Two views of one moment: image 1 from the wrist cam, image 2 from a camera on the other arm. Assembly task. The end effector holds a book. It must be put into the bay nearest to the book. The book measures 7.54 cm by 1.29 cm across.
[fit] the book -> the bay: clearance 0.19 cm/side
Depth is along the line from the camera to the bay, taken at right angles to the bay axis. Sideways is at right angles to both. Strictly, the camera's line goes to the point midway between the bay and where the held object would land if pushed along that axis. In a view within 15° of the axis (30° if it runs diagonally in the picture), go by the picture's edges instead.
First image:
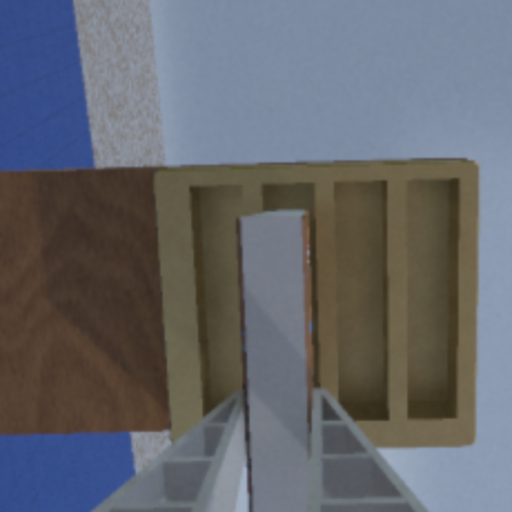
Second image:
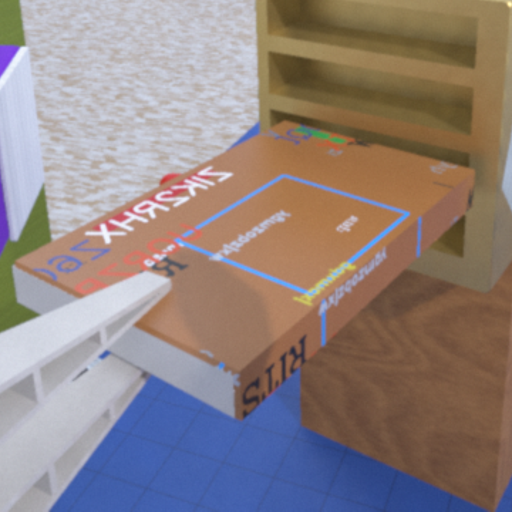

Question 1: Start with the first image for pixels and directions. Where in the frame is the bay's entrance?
(292, 306)

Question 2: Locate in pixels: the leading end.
(291, 328)

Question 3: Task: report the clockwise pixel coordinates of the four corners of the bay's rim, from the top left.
(261, 184), (314, 182), (321, 422), (271, 423)

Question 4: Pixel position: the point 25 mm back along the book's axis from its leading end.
(290, 340)

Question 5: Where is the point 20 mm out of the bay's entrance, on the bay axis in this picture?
(290, 318)

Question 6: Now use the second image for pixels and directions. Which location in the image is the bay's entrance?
(362, 151)

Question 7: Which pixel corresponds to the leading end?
(373, 159)

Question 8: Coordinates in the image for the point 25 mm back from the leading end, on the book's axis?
(334, 185)

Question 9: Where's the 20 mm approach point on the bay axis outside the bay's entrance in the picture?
(334, 172)

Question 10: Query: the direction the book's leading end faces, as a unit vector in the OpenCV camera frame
[0.59, -0.28, 0.76]

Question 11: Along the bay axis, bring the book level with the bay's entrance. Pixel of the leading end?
(378, 155)

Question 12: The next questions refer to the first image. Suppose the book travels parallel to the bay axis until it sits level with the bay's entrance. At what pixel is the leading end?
(292, 326)

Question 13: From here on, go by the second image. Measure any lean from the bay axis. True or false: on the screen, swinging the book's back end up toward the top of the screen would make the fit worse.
True

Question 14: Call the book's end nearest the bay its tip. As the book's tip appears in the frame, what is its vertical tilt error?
Tip tilted down

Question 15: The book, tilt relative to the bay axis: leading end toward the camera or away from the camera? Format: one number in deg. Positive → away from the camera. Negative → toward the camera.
-2

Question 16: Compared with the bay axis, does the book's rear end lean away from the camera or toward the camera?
away

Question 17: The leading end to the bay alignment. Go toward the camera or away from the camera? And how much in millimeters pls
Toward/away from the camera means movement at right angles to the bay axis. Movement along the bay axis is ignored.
4.4 mm away

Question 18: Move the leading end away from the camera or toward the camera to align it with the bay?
away

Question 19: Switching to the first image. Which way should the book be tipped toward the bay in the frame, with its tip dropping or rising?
rising
